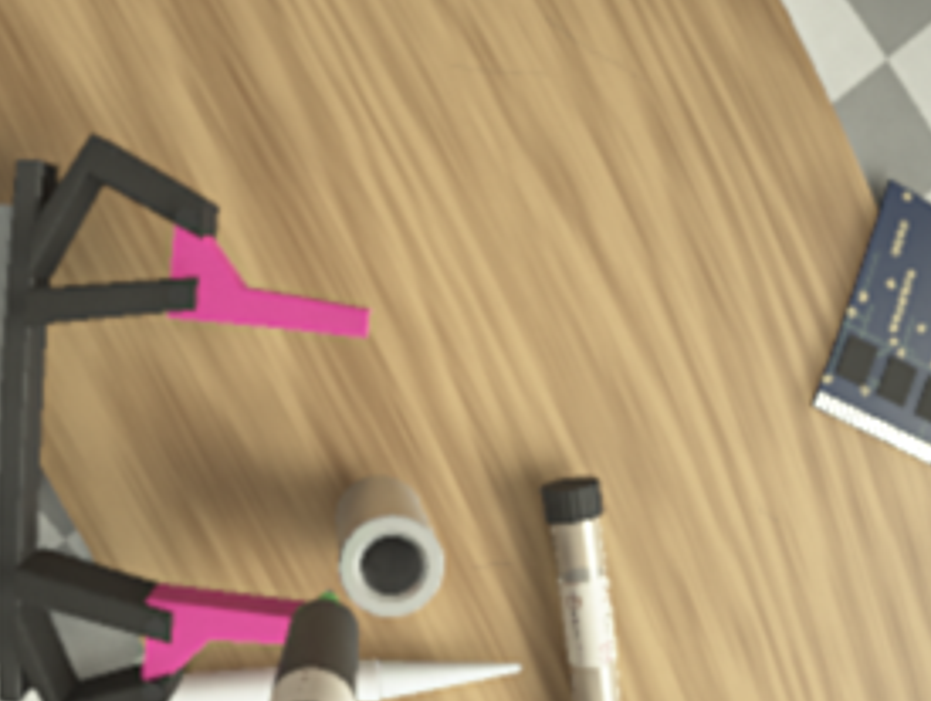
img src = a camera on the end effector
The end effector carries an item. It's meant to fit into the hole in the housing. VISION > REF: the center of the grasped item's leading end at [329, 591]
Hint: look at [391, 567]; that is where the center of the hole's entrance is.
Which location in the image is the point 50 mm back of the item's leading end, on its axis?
[315, 689]
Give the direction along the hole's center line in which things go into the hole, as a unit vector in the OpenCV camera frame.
[0.02, -0.23, 0.97]
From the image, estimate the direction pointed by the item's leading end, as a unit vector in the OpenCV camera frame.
[0.07, -0.23, 0.97]
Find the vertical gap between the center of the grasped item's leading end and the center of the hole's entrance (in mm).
6.5 mm
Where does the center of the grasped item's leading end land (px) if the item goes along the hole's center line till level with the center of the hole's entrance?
[329, 582]
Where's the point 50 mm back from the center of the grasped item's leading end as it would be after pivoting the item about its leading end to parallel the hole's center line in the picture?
[331, 689]
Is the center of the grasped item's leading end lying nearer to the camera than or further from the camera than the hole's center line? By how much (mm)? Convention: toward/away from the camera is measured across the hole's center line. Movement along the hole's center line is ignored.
Further, 1.4 mm
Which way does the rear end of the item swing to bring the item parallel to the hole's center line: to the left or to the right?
Right
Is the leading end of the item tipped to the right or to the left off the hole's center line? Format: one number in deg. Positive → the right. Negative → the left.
+3
